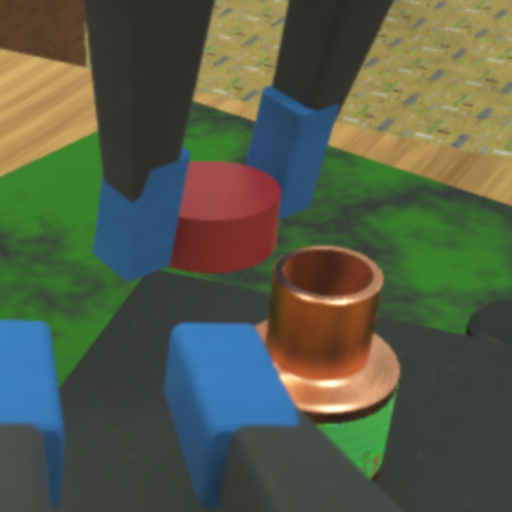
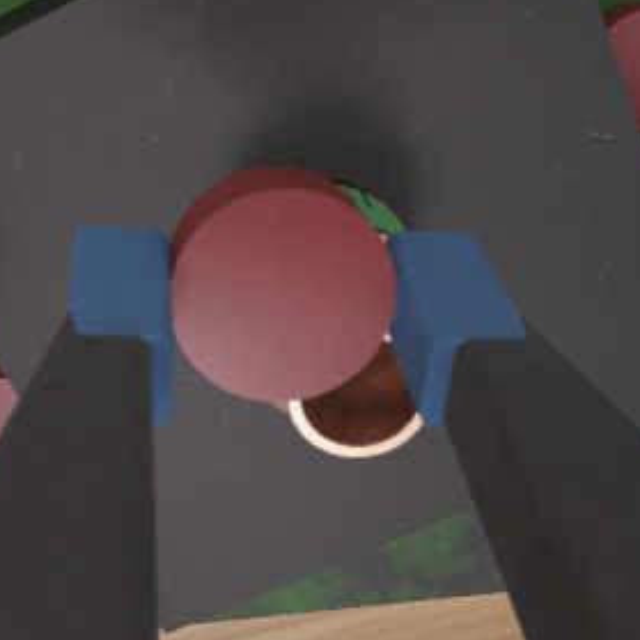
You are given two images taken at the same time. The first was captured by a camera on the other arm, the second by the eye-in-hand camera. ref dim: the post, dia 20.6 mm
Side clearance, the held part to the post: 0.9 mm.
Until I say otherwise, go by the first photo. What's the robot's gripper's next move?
Swing the held part's tail end 2.8° towards the camera, pivoting on its leading end. Move the held part 23.4 mm right and 2.6 mm towards the camera. Then push it straight on.
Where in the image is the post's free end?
[327, 272]
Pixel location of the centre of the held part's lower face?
[207, 241]
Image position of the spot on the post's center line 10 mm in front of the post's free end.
[334, 226]
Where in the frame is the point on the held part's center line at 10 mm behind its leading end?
[209, 194]
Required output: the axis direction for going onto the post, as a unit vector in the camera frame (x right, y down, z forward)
[0.05, 0.80, 0.60]
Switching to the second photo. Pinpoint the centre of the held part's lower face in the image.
[271, 268]
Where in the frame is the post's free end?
[361, 393]
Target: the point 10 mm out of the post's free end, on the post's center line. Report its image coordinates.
[374, 430]
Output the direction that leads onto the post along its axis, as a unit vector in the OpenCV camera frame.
[-0.02, -0.36, 0.93]
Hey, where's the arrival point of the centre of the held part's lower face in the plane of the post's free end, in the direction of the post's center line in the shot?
[269, 258]
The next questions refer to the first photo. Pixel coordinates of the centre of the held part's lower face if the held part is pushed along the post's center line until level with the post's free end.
[206, 256]
